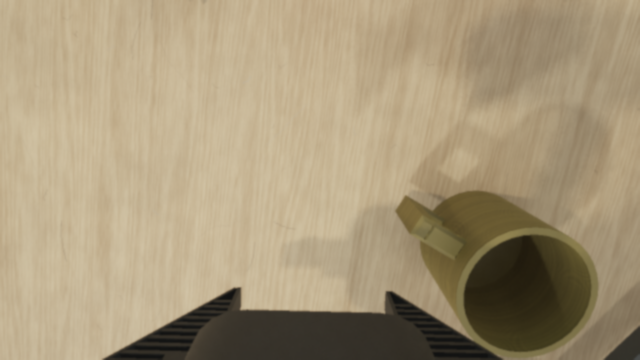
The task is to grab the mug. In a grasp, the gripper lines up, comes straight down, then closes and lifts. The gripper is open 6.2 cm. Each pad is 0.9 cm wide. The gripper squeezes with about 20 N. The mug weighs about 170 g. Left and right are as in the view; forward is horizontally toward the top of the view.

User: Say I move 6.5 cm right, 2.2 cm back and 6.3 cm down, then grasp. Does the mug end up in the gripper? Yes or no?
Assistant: Yes
